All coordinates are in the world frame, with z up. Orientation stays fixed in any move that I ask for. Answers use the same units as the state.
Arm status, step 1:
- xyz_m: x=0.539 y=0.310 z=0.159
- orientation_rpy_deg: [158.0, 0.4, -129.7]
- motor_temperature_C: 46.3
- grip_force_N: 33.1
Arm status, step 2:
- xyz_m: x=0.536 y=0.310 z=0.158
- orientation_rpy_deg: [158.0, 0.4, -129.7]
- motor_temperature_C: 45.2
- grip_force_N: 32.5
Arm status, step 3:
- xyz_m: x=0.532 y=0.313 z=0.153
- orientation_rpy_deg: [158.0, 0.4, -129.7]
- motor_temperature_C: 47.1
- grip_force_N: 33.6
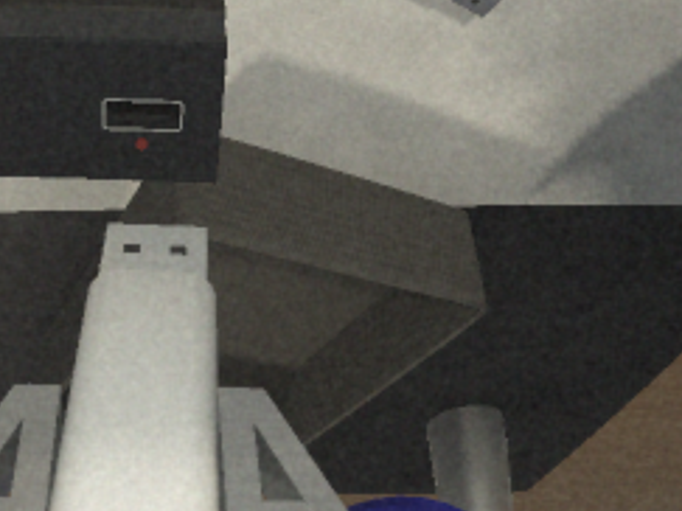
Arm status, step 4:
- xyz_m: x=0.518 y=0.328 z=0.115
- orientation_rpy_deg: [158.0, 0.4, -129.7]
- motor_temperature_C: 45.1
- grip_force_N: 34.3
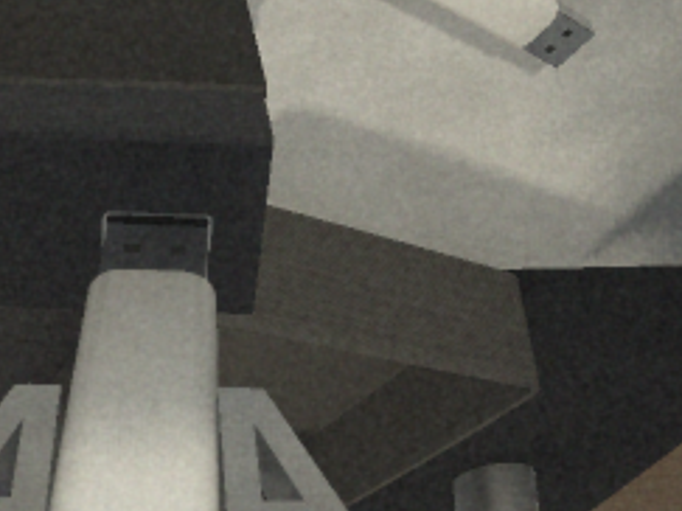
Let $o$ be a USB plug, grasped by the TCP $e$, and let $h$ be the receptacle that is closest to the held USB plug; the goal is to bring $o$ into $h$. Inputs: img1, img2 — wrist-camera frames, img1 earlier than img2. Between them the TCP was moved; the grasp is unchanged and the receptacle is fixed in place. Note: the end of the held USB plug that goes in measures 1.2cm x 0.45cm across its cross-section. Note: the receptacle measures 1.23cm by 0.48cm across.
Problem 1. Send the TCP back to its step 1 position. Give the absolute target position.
x=0.539 y=0.310 z=0.159
